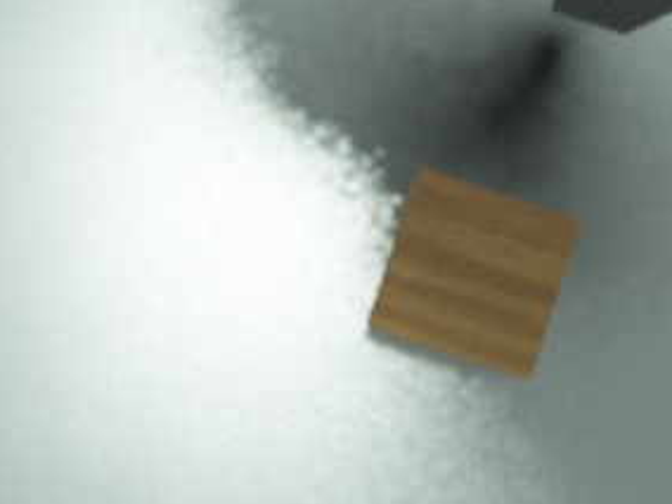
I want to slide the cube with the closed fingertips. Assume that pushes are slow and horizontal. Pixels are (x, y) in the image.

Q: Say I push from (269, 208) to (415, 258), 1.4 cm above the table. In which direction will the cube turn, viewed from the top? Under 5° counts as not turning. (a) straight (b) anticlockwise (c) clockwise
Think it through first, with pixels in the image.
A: In the image, it goes mostly right.
The center of mass is at (467, 275).
The push's line passes through the center of mass.
Pushing right, through the center of mass, slides it with almost no turn.
Answer: a
